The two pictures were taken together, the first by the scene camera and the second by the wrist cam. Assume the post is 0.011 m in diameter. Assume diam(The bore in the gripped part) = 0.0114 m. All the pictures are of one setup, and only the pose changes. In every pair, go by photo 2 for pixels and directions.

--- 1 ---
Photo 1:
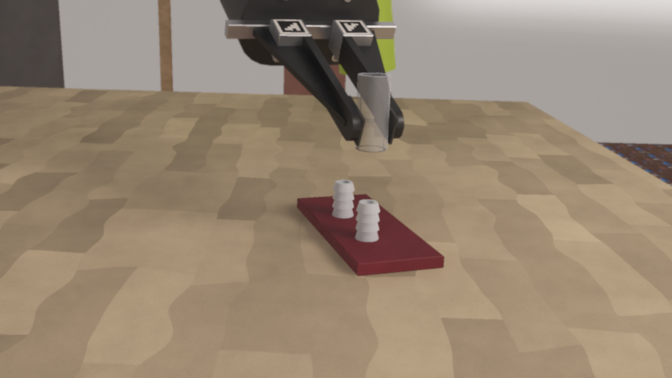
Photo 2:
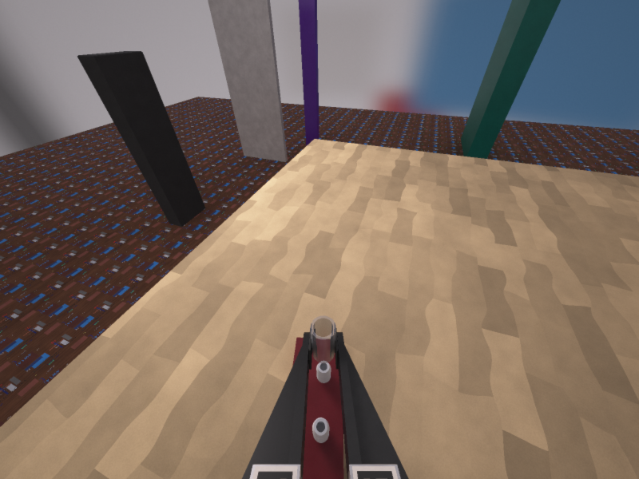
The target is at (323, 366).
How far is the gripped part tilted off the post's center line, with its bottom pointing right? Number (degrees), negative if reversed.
0
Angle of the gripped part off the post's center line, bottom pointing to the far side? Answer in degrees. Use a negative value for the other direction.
0
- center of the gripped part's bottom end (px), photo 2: (323, 352)
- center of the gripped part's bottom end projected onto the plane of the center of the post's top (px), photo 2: (323, 366)
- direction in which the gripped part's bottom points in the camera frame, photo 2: [0.02, 0.74, 0.67]

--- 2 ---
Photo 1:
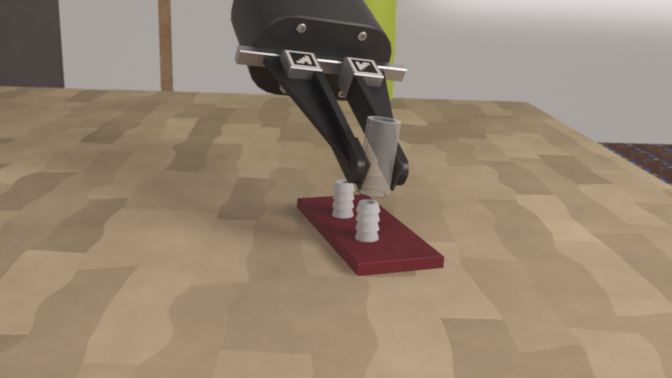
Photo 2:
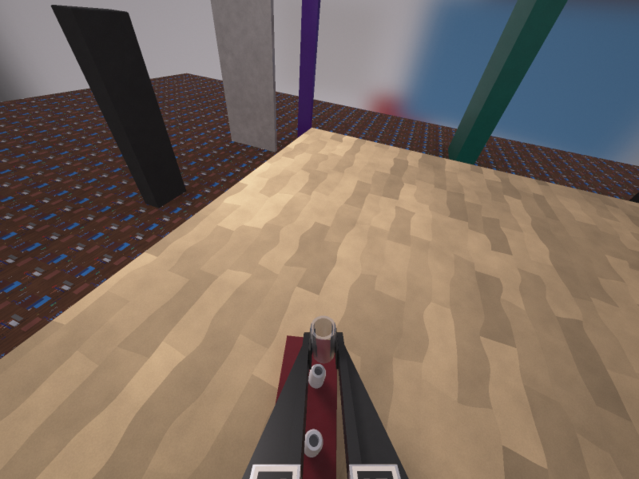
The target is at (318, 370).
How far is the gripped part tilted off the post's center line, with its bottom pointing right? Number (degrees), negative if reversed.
7
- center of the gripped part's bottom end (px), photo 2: (323, 352)
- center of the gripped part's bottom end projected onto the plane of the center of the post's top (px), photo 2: (322, 356)
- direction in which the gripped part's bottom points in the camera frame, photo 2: [0.02, 0.74, 0.67]

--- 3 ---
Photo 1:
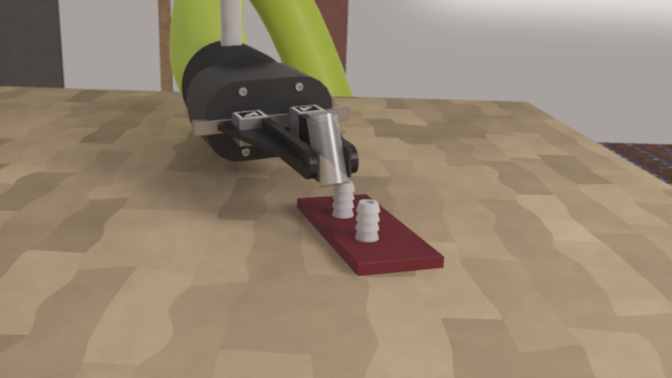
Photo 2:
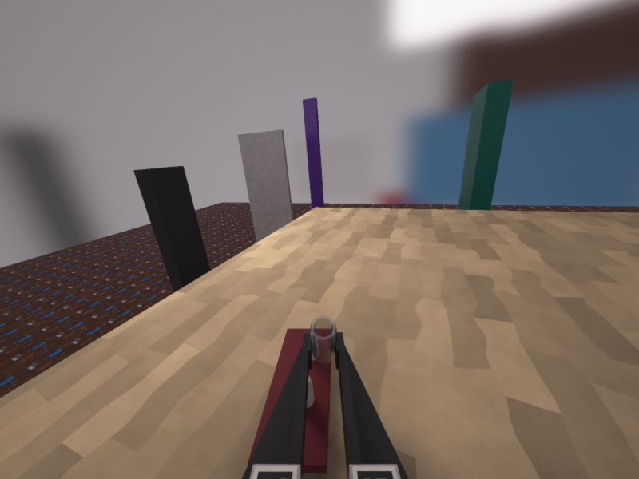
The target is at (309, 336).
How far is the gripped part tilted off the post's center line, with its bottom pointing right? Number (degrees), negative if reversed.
-1
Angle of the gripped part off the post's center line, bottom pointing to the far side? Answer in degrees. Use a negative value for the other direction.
22
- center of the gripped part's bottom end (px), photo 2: (323, 352)
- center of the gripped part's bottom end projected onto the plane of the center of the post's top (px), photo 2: (323, 356)
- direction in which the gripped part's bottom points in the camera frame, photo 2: [0.02, 0.74, 0.67]

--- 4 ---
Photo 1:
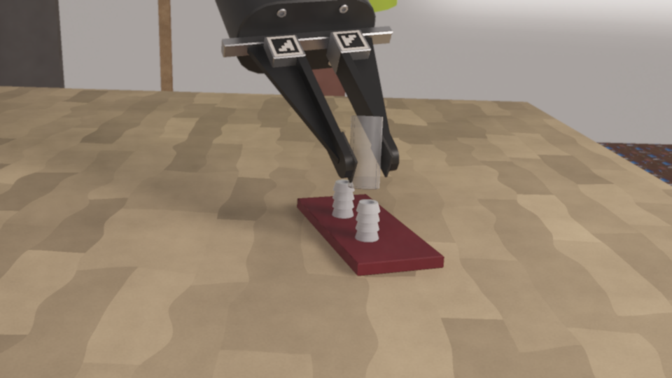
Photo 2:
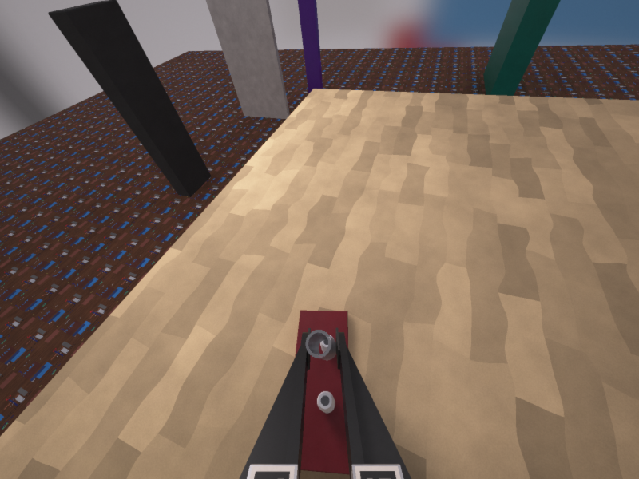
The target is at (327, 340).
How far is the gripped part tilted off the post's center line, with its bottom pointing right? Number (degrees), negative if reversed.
7
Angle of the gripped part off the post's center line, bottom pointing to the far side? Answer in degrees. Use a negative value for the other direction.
8
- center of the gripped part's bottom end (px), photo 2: (326, 348)
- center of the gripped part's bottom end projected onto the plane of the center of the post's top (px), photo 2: (327, 350)
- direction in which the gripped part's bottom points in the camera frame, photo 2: [0.17, 0.48, 0.86]

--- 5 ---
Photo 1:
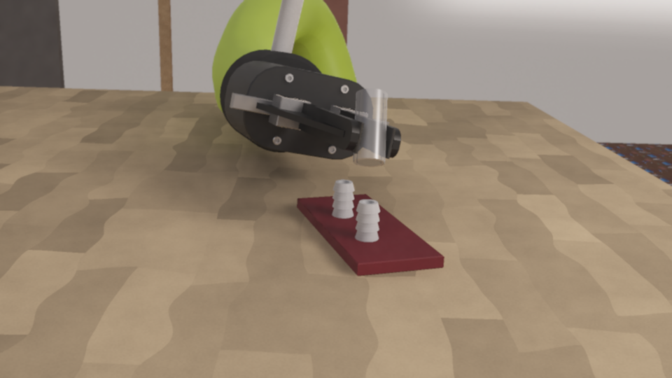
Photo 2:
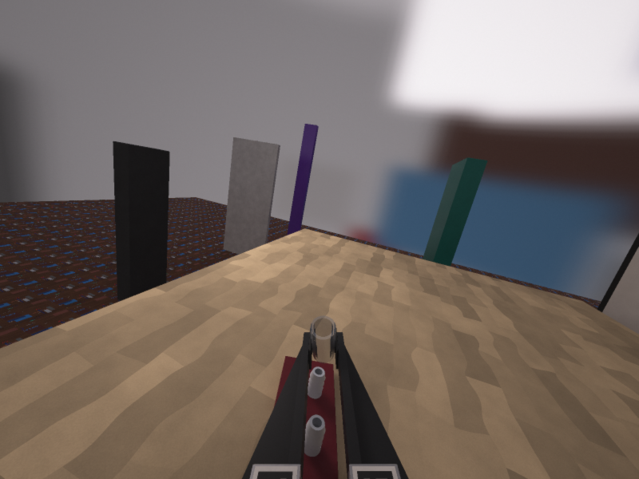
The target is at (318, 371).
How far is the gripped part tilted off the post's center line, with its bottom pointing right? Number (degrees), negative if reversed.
6
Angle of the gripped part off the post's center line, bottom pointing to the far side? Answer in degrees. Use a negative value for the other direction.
29
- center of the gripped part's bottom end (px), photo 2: (323, 352)
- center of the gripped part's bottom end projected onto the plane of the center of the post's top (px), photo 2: (318, 374)
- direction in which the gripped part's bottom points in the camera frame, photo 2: [0.02, 0.74, 0.67]
